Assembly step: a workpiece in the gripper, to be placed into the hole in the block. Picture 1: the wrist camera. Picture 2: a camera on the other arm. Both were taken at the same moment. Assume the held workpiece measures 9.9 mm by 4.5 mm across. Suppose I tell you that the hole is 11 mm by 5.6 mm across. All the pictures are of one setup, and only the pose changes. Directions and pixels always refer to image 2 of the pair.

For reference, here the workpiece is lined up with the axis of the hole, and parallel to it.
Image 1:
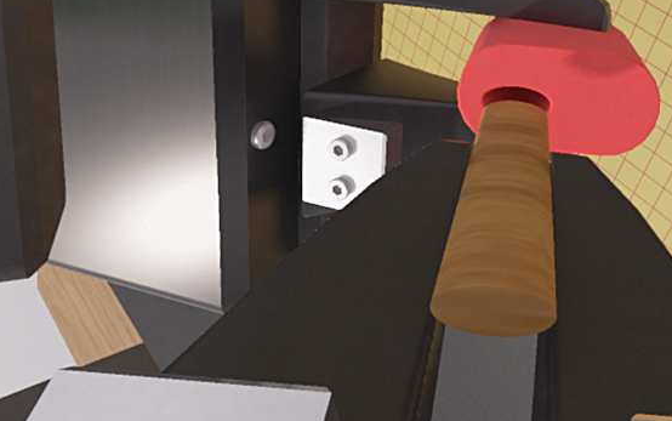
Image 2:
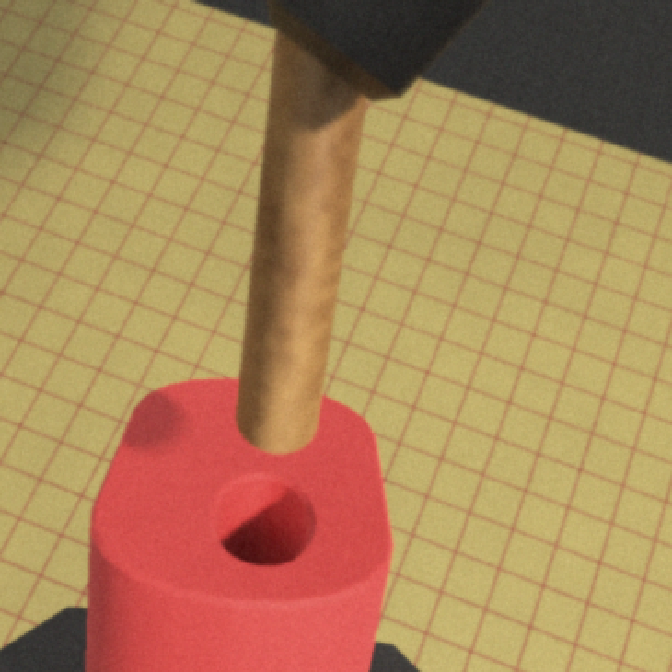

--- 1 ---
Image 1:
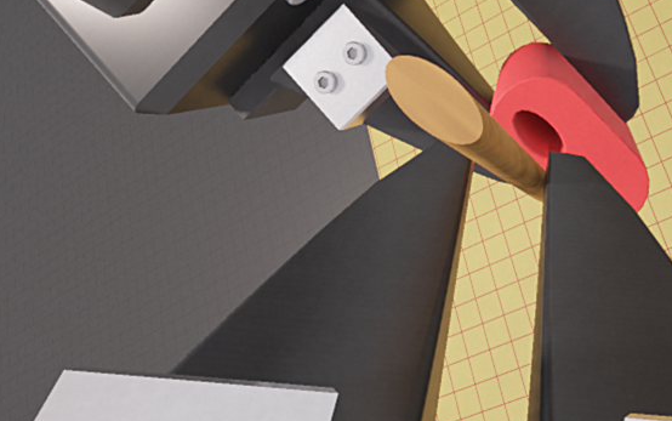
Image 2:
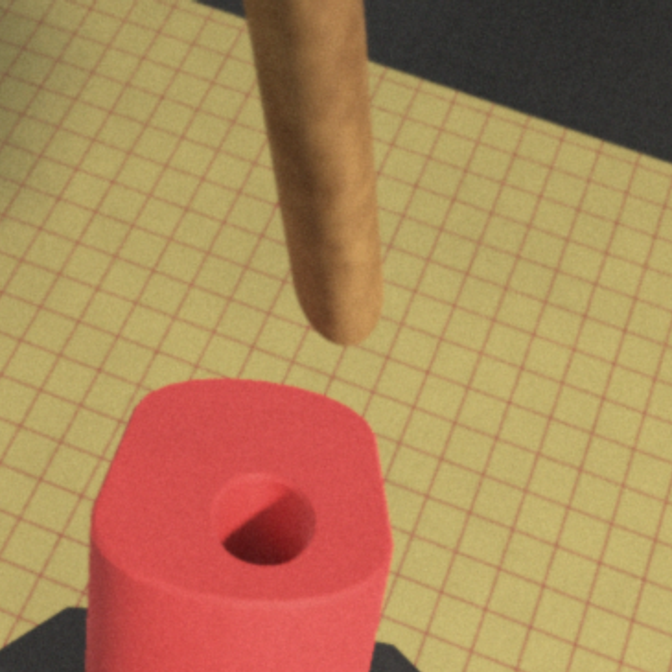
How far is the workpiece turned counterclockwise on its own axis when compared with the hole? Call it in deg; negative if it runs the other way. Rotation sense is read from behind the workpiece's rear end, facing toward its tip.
8
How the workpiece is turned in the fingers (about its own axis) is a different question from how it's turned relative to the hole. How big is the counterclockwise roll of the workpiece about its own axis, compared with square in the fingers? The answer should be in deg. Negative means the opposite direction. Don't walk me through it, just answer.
-35
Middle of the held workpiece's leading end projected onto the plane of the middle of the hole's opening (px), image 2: [300, 514]

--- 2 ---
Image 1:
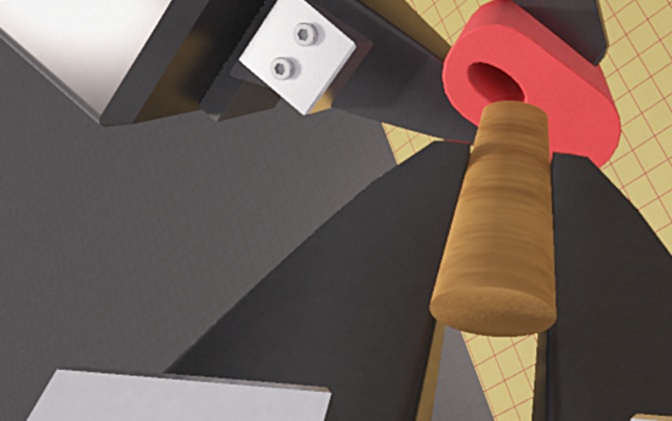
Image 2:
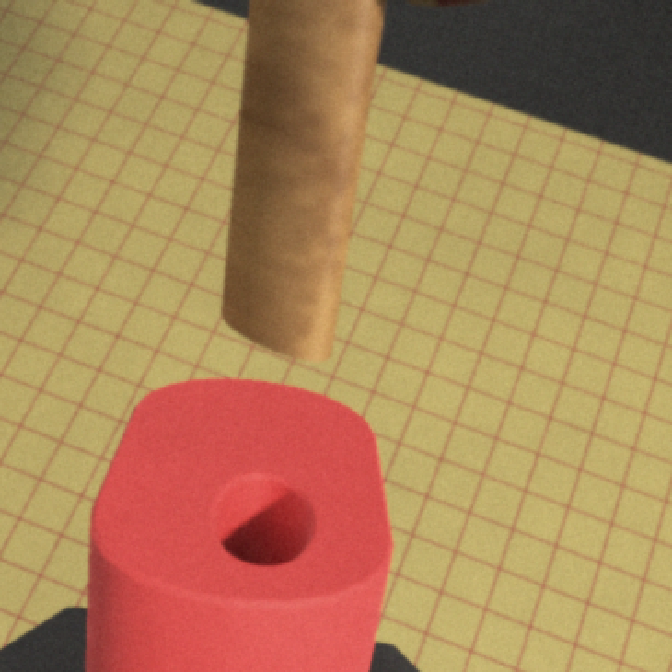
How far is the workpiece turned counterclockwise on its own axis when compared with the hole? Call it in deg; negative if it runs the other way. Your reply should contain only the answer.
31
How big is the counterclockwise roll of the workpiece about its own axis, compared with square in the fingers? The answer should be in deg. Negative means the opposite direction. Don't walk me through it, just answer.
0
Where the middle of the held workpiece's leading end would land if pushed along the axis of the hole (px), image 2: [255, 486]
